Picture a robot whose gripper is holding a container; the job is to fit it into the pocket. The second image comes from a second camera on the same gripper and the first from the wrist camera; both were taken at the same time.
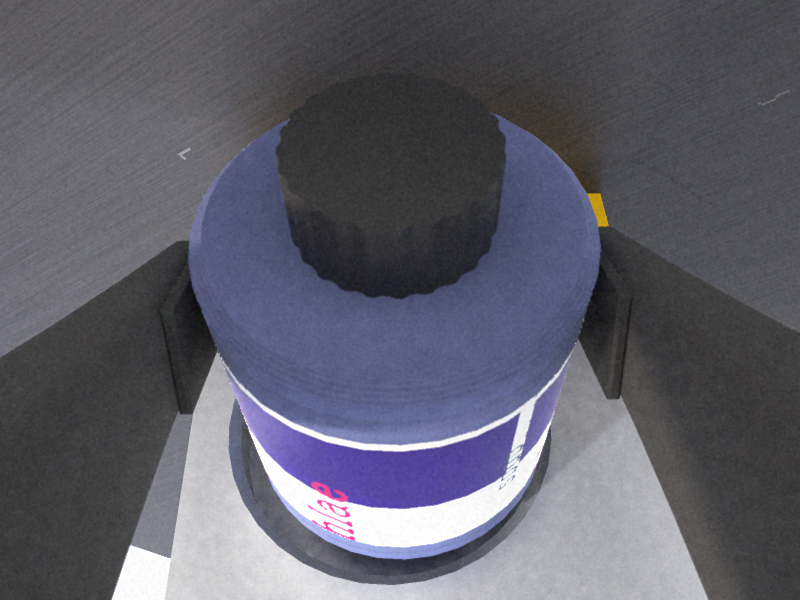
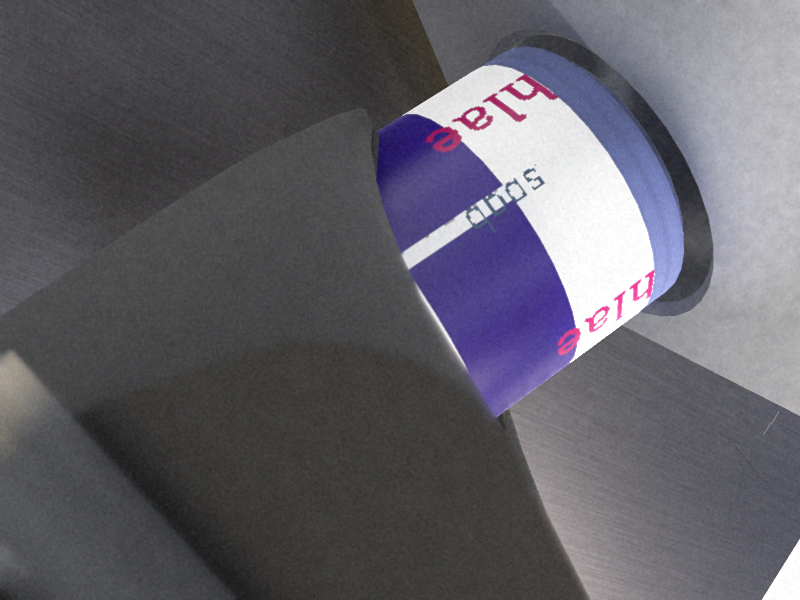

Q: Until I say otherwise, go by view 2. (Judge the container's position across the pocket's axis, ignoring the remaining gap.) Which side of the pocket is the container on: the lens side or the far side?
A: the lens side

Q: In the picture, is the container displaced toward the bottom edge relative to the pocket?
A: No
